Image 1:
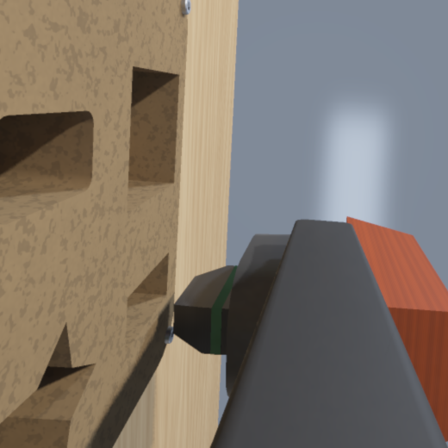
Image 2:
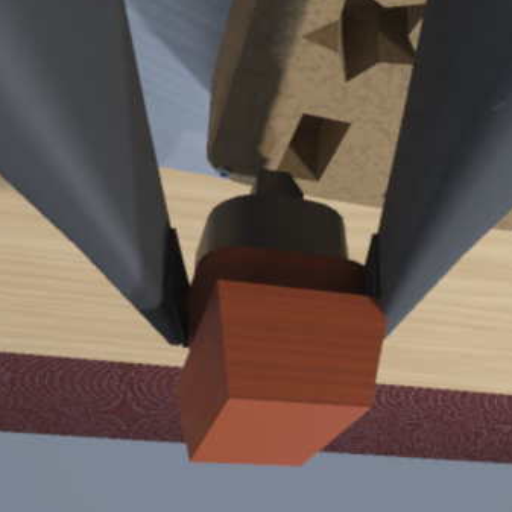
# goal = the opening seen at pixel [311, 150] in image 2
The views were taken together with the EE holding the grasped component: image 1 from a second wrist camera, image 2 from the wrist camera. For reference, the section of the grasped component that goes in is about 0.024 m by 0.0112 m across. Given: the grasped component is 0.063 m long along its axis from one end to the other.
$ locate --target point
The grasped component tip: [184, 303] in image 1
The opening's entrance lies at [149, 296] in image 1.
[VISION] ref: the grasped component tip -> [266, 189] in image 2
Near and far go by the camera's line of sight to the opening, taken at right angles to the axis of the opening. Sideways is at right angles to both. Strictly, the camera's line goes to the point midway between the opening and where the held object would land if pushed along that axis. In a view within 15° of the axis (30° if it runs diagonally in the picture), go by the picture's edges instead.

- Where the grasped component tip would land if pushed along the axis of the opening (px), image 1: [166, 301]
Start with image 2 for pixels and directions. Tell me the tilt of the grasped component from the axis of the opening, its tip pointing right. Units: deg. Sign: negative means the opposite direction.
-3
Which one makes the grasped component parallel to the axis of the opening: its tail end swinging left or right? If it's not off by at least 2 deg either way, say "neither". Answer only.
Left
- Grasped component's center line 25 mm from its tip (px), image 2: [267, 279]
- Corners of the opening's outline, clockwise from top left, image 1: [168, 252], [166, 295], [125, 352], [127, 298]
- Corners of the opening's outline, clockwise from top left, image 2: [302, 112], [352, 123], [318, 182], [274, 174]
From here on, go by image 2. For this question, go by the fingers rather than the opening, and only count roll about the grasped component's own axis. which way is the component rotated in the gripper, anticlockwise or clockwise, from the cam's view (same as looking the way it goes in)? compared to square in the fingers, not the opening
clockwise
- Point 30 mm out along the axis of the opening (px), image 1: [281, 304]
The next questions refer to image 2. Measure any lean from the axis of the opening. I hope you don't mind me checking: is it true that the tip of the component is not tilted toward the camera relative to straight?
Yes
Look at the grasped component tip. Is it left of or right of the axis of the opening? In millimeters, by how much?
10.5 mm left
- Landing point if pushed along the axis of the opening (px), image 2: [267, 173]
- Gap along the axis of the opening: 4.7 mm
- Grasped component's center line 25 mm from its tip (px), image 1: [281, 308]
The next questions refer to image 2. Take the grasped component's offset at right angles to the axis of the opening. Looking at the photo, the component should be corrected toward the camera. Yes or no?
Yes
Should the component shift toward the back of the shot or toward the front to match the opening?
Toward the front
